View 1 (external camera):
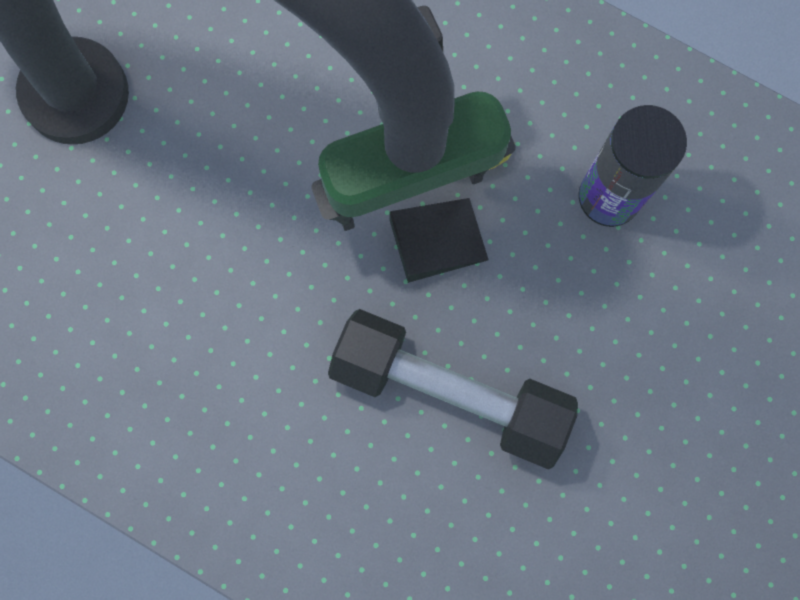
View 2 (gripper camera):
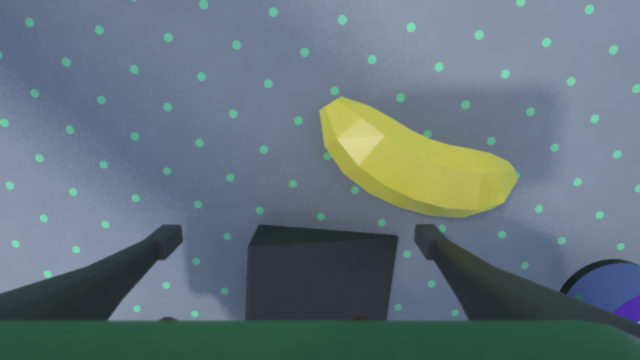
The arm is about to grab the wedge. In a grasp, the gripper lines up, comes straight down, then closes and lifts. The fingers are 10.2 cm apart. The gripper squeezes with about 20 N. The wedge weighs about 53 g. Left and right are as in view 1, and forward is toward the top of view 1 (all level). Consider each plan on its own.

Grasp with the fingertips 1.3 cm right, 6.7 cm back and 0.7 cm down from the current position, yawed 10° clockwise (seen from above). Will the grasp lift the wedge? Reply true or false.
false

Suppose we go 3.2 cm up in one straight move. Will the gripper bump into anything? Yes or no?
No

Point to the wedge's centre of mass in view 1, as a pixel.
(428, 240)

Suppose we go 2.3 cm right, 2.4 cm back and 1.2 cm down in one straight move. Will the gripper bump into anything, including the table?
No

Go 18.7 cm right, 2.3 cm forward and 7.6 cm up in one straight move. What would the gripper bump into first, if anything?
The can
